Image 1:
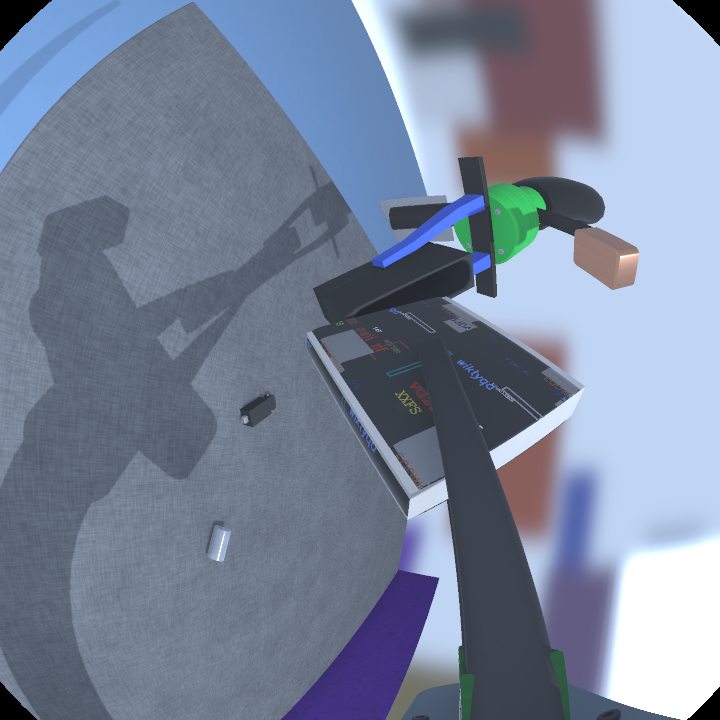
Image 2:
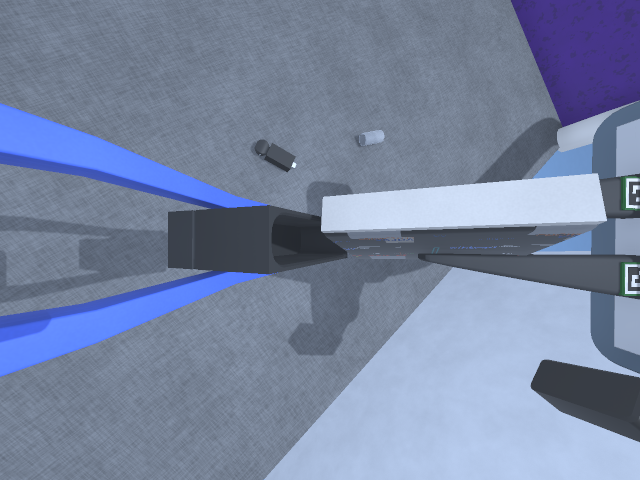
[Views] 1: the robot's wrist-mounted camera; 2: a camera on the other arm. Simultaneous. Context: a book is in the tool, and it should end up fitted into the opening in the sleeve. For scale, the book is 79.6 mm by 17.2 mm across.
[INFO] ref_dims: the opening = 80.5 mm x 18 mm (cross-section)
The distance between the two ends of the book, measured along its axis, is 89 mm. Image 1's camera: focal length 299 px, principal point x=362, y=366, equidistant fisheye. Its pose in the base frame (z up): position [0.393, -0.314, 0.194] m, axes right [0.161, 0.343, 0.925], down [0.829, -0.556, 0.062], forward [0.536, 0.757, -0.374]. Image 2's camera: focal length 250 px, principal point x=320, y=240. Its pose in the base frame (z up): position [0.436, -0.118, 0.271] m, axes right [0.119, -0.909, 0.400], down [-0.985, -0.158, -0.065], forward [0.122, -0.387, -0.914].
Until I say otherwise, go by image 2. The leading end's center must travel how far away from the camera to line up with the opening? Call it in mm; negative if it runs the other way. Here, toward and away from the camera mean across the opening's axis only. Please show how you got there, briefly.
Image 2: leading end at x=345, y=235, opening at x=321, y=240
Image 1: leading end at x=383, y=325, opening at x=419, y=297
Let g be the gap along the axis, d the offset away from image 2's camera, and s the offset downward in image 2
s ≈ -2.3 mm
In image 2 it looks 13.9 mm out along the axis: 0.92 g + 0.39 d = 13.9
In image 1 it looks -9.9 mm out along the axis: 0.67 g - 0.51 d - 0.54 s = -9.9
Solving: g = 3.8 mm, d = 26.8 mm
Answer: -26.8

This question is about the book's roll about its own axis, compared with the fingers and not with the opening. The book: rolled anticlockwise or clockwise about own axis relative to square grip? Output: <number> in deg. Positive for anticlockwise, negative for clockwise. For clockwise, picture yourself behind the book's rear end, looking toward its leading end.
-12

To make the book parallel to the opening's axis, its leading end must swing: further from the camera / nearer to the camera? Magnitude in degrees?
3° further

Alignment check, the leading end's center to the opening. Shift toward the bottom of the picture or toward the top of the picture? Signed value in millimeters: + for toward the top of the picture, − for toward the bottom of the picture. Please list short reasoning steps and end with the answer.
Leading end at x=345, y=235, opening at x=321, y=240
Gap along the axis ≈ 3.7 mm
Pushed straight in, it lands at x=339, y=235
Its miss has a component of 4.4 px toward the top of the picture
Scale that way ≈ 1.9 px/mm
Offset = 4.4 / 1.9 = 2.3 mm
Answer: -2.3

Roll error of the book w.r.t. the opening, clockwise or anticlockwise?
clockwise

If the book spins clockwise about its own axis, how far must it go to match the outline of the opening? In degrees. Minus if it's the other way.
-12

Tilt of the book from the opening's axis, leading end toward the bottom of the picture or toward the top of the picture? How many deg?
1° down

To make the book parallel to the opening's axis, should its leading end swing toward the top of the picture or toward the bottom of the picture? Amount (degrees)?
1° up
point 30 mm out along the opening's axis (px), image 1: x=457, y=316
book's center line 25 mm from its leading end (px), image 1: x=409, y=348
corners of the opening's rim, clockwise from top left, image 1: x=350, y=315, x=469, y=257, x=472, y=284, x=360, y=344
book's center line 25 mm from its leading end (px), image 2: x=390, y=234
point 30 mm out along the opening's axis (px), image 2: x=385, y=240
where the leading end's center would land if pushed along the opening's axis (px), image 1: x=379, y=322

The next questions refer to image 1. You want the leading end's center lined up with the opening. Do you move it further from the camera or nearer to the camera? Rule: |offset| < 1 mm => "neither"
further

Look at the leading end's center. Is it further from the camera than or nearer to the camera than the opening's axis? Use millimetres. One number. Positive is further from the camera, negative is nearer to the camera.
-14.4
